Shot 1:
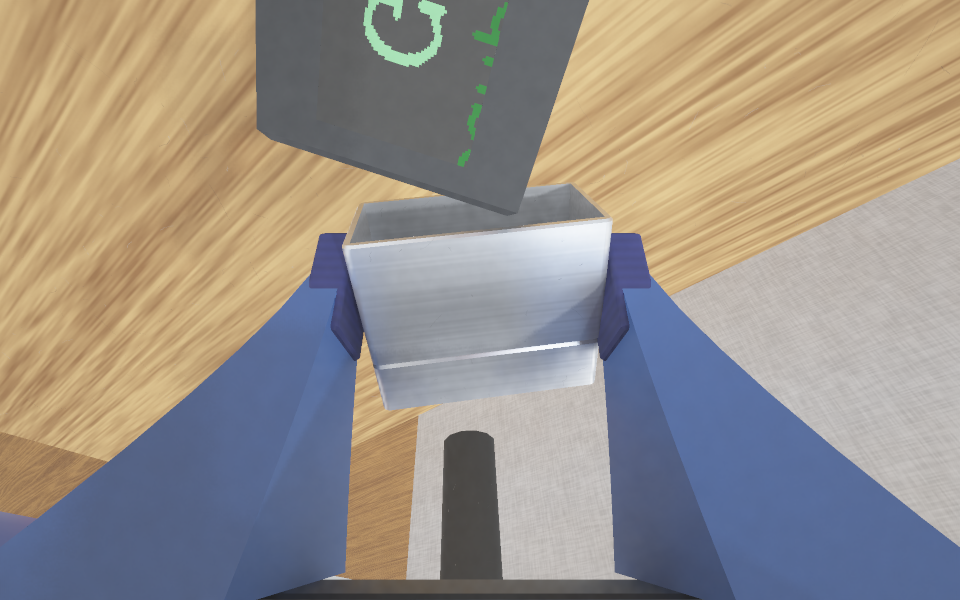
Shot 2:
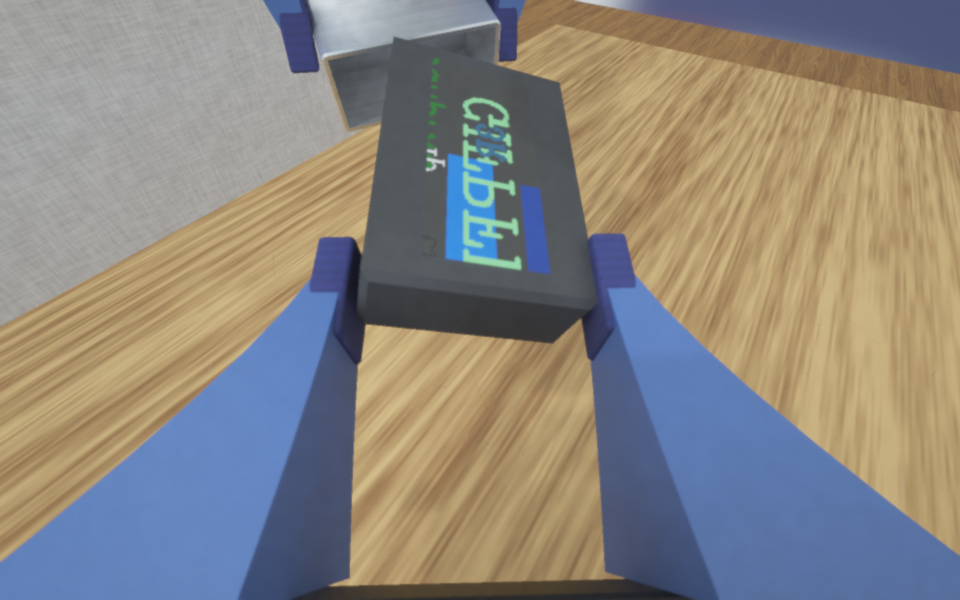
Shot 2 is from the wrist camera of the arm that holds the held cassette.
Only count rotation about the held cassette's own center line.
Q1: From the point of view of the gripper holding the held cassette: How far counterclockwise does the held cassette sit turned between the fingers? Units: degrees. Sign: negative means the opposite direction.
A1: -16
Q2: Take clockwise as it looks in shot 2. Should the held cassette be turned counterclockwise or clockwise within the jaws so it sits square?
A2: counterclockwise
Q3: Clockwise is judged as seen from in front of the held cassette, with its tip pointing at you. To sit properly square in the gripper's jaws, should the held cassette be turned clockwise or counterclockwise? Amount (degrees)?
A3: clockwise, 16 degrees
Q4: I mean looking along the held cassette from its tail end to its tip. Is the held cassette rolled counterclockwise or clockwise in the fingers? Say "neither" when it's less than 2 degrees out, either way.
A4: clockwise
